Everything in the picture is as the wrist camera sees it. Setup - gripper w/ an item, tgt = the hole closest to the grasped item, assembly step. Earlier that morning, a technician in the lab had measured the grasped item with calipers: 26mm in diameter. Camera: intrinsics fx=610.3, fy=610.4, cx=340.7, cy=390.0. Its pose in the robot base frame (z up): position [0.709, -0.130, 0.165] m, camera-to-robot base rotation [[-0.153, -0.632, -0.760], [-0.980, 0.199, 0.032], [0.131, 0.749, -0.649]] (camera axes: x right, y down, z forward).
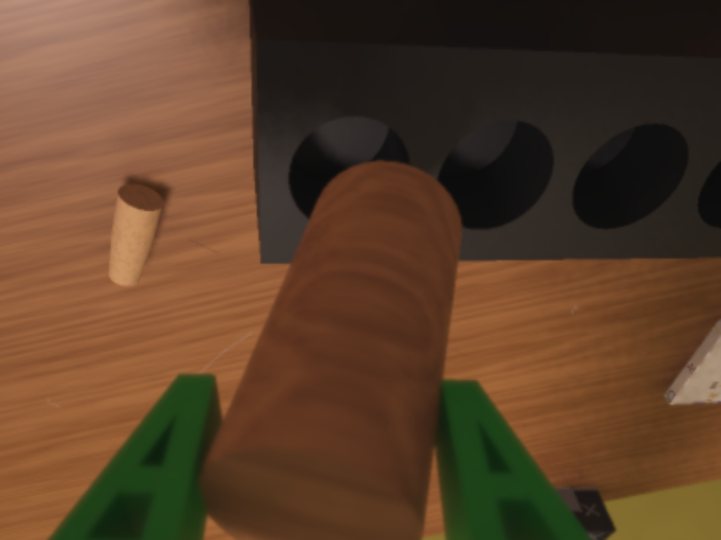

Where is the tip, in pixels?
[386, 231]
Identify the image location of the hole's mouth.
[350, 177]
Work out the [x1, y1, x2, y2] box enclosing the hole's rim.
[288, 117, 410, 230]
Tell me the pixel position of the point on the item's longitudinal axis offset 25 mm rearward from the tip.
[360, 326]
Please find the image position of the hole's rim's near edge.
[332, 120]
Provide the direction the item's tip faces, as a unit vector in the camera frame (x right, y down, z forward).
[0.20, -0.73, 0.65]
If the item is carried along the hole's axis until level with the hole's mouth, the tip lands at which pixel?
[360, 146]
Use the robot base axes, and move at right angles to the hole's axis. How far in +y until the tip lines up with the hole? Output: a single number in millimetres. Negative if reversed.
3.1
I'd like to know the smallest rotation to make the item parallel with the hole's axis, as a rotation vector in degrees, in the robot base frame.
[19, -4, 0]
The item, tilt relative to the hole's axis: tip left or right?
Right
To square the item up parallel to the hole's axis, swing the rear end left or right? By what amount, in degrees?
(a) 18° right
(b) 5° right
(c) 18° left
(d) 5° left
a
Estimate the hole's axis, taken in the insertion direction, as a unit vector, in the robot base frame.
[0.00, 0.00, -1.00]
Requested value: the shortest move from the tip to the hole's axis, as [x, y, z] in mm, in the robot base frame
[-6.6, 3.1, 0.0]
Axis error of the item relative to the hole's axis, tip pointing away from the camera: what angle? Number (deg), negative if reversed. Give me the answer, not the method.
6
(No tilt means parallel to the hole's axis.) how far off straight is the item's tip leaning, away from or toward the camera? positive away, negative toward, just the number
+6°
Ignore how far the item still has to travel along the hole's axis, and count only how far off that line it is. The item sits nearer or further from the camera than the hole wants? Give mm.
Nearer, 6.2 mm.
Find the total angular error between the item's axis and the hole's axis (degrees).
19
